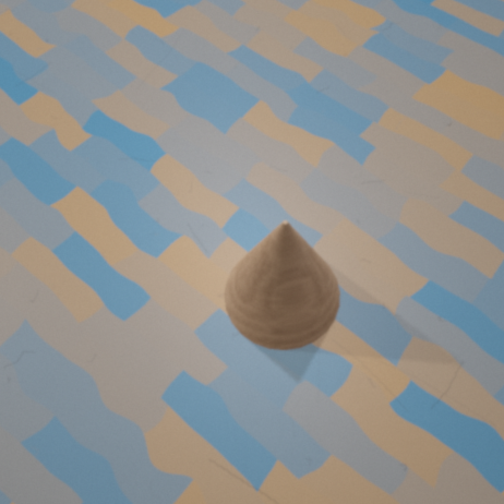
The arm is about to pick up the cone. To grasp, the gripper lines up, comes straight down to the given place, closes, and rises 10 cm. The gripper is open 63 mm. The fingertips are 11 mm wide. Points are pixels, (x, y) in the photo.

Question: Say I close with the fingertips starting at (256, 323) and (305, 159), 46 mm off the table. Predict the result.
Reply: It's held firmly, and lifts cleanly.
